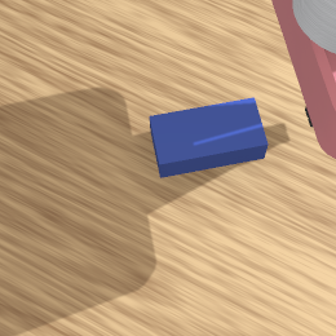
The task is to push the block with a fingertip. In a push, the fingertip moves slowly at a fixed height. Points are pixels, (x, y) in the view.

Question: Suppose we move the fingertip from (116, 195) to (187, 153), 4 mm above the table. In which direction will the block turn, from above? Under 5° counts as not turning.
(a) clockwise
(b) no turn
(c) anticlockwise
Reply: b
